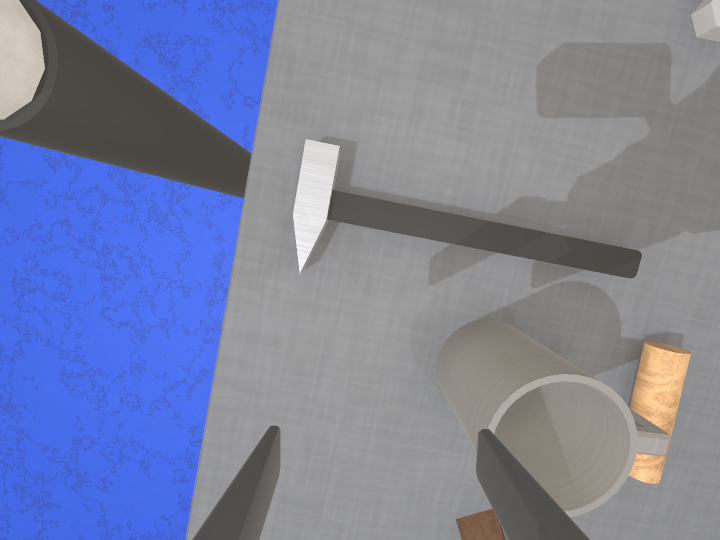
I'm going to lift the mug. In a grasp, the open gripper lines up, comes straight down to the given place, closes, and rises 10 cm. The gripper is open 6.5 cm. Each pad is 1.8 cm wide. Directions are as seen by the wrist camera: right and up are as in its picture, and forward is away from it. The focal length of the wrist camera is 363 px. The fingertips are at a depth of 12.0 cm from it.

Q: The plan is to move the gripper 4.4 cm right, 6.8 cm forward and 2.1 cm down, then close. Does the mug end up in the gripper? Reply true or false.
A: true
